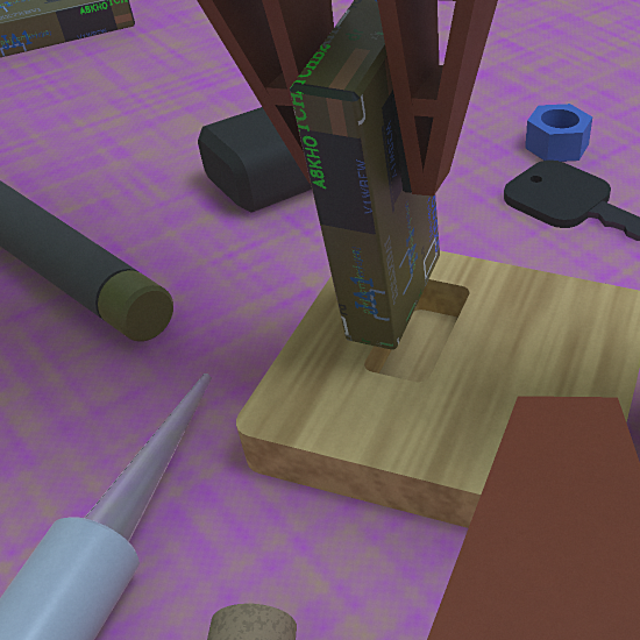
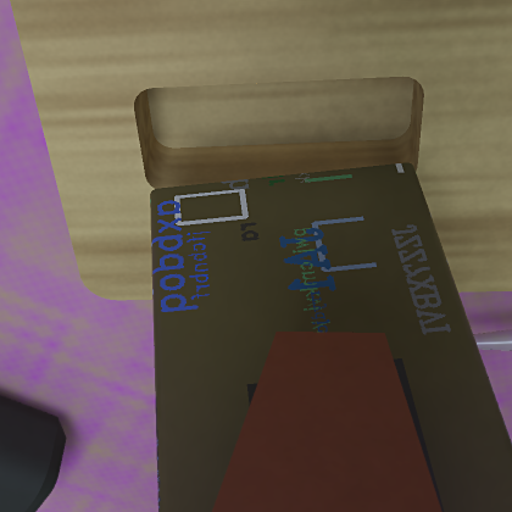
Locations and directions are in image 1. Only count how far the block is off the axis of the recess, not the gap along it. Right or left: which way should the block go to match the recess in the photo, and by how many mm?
Right, 5.4 mm
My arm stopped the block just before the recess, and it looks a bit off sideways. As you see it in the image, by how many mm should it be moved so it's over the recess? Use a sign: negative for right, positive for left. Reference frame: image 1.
-5.4 mm
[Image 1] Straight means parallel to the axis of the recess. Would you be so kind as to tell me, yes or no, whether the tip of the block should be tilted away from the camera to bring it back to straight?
No
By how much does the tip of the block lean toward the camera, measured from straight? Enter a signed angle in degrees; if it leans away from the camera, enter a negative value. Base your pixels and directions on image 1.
-6°
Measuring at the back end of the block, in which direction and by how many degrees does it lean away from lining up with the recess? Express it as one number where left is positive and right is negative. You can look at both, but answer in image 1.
+3°
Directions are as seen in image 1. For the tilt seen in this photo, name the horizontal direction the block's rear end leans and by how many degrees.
Left, 3°
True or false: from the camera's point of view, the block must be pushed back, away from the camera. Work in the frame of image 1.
False
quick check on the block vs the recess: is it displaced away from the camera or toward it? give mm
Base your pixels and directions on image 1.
away from the camera, 1.7 mm
